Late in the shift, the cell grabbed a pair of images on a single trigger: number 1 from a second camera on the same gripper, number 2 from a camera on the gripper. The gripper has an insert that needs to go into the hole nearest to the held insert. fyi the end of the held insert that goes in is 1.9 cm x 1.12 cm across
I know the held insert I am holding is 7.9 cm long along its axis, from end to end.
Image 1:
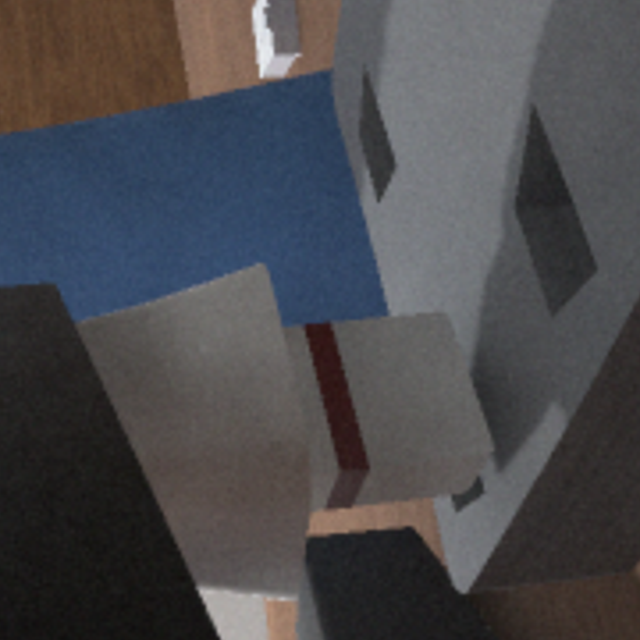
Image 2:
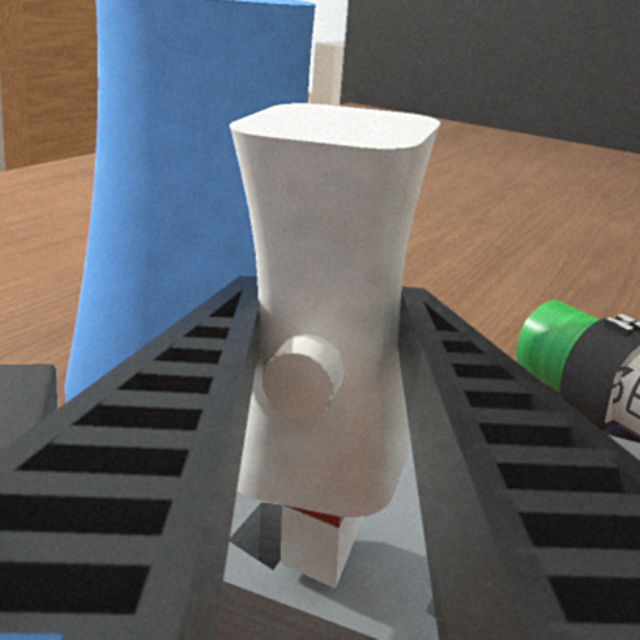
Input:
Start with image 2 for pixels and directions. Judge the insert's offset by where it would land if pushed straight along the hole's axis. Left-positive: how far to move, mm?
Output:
9.8 mm
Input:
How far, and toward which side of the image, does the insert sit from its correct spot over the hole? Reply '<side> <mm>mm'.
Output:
right 9.8mm
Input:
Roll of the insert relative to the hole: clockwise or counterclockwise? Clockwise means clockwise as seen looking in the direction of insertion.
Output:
Counterclockwise
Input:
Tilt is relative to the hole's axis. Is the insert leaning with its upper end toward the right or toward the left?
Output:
Its upper end is leaning toward the left.
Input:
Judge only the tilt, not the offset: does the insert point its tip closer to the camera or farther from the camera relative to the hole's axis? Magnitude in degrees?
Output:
0.1 degrees closer
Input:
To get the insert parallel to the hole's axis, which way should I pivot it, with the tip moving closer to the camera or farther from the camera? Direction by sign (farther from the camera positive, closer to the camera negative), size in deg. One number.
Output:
0.1
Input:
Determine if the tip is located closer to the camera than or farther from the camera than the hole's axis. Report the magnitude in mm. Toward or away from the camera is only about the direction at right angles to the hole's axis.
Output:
7.7 mm closer
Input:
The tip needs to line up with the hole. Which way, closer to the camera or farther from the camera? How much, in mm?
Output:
7.7 mm farther
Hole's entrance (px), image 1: [455, 441]
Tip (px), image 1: [463, 412]
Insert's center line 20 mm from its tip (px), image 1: [279, 433]
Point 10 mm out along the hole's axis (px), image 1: [372, 448]
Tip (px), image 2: [321, 547]
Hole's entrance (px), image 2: [270, 529]
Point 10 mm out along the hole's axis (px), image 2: [273, 486]
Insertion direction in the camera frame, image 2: [-0.10, 0.94, 0.32]
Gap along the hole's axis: 2.6 mm
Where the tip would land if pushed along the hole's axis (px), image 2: [320, 559]
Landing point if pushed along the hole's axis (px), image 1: [486, 410]
